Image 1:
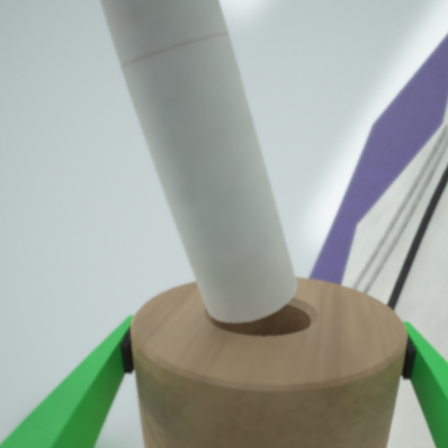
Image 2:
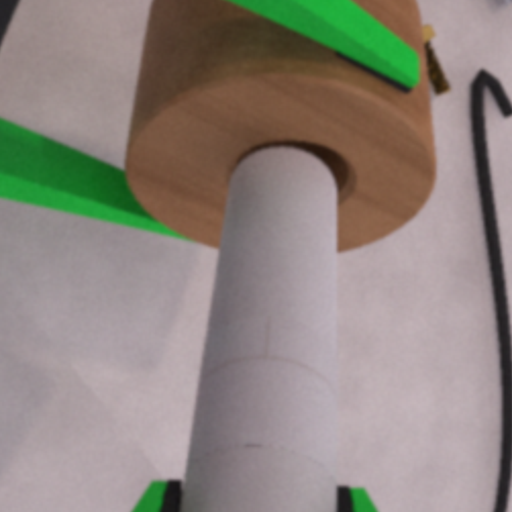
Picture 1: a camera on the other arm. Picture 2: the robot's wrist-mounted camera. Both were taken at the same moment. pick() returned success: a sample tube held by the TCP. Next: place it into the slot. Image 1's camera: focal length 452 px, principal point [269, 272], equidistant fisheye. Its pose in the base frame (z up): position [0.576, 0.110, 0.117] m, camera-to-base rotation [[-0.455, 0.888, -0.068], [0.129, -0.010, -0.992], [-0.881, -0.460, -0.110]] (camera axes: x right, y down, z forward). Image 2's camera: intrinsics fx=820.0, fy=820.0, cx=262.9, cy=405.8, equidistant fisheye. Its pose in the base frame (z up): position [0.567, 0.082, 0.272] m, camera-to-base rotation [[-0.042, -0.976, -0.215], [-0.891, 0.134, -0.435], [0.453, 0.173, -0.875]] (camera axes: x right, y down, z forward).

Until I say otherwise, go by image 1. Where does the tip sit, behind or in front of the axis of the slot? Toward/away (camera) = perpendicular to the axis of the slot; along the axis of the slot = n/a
In front
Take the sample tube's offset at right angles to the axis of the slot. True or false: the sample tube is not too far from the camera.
True
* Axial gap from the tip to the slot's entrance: 6 mm
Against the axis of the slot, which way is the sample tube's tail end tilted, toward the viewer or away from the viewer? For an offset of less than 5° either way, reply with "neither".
Toward
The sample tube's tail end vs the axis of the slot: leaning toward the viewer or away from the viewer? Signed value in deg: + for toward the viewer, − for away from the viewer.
11
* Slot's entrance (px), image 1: [261, 312]
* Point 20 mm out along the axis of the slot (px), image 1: [263, 240]
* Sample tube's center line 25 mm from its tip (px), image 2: [277, 258]
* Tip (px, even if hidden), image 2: [282, 189]
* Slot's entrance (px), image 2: [291, 180]
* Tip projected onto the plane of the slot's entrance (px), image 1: [252, 317]
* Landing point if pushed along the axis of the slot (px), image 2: [283, 170]
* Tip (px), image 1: [252, 297]
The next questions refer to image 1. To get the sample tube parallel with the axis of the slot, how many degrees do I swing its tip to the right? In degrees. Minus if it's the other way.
-17
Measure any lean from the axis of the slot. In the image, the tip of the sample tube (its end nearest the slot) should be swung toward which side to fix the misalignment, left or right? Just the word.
left
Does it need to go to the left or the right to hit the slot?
right
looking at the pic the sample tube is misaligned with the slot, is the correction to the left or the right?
to the right
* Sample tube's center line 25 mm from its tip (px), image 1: [224, 210]
